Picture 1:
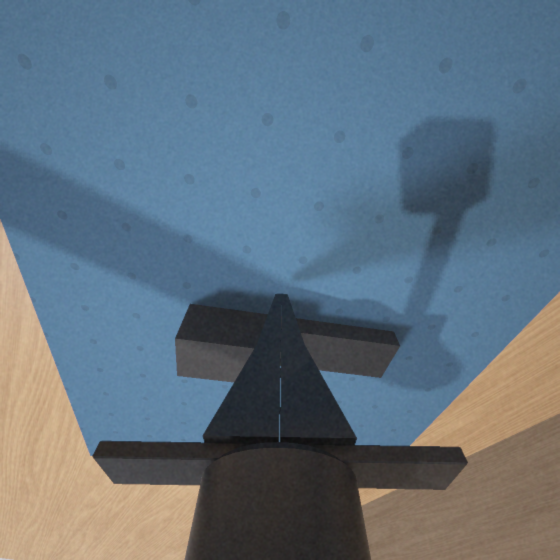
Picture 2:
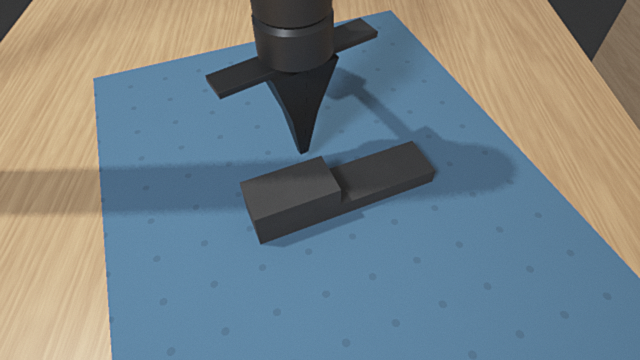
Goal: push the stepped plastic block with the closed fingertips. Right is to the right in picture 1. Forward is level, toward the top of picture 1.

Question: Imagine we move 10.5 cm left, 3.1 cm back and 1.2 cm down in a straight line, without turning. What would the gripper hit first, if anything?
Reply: The stepped plastic block
